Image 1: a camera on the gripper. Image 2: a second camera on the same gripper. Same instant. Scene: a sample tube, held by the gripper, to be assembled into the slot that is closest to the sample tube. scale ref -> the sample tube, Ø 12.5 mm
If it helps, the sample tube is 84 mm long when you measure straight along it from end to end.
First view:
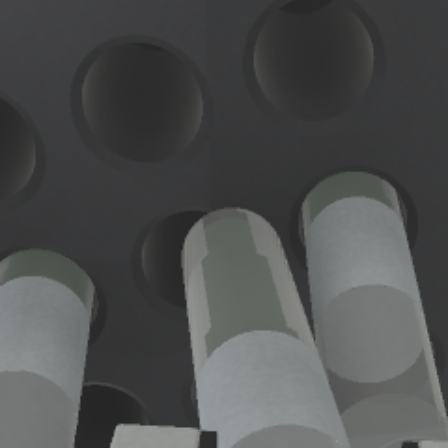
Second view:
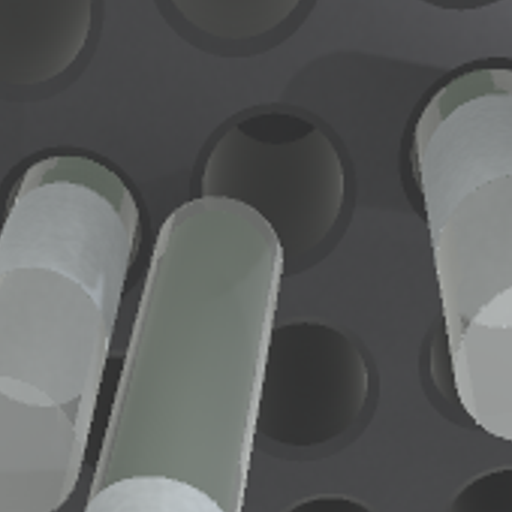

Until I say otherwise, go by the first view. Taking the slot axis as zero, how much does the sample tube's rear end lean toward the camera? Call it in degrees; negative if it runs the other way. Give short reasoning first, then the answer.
If it were straight, the sample tube would be seen about 28° from end-on
It's seen about 18° from end-on
Its rear end leans 28 - 18 = 10° toward the camera, so its leading end points away from the camera
Answer: +10

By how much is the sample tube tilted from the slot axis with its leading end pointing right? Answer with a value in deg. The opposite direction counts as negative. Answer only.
-3

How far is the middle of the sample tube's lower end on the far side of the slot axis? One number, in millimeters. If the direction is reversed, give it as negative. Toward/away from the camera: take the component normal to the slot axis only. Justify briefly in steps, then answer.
The first view: leading end at [232, 257], slot at [196, 267]
The second view: leading end at [219, 253], slot at [272, 194]
Let g be the gap along the axis, d the offset away from the first view's camera, and s the offset to the right in the first view
s ≈ 4.5 mm
In the first view it looks -1.4 mm out along the axis: 0.47 g + 0.88 d - 0.02 s = -1.4
In the second view it looks 5.4 mm out along the axis: 0.32 g - 0.95 d - 0.08 s = 5.4
Solving: g = 5.3 mm, d = -4.3 mm
Answer: -4.3
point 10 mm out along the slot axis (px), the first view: [195, 307]
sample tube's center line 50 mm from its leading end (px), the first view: [270, 427]
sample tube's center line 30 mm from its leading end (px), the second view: [178, 445]
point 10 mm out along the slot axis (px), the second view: [270, 231]
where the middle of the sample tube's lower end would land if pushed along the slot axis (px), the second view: [222, 233]
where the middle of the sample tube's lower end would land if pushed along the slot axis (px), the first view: [232, 237]
